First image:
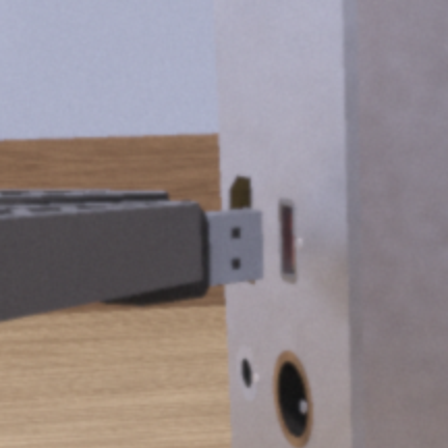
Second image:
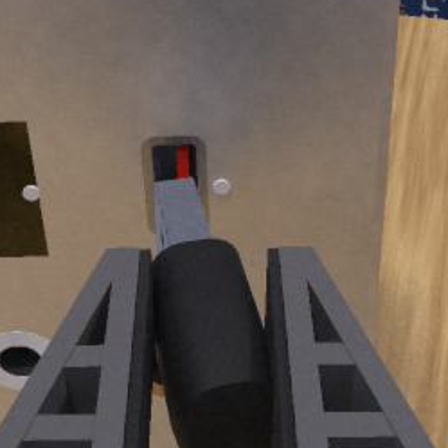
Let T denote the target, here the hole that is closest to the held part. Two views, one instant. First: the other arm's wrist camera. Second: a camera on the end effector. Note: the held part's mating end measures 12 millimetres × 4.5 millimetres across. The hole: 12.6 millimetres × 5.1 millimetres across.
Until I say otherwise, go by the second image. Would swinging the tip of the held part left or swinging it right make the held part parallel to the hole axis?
right
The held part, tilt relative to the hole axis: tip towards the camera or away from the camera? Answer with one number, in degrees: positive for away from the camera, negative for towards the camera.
1.1
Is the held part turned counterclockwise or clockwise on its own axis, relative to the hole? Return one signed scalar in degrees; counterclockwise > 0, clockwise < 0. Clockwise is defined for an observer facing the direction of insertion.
-1.9
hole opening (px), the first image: (287, 240)
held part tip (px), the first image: (256, 243)
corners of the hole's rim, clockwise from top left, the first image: (280, 204), (292, 206), (294, 278), (282, 274)
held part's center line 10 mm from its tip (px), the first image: (207, 249)
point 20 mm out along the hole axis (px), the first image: (179, 250)
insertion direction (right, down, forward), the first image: [0.91, -0.10, 0.41]
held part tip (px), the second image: (174, 220)
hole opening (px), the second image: (176, 187)
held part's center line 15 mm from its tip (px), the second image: (200, 316)
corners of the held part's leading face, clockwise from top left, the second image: (153, 180), (193, 175), (194, 256), (156, 262)
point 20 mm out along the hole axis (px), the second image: (171, 312)
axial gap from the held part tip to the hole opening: 0.59 cm
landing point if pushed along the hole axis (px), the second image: (175, 187)
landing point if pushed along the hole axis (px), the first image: (287, 241)
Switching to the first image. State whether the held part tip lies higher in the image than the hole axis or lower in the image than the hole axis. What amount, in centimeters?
0.00 cm
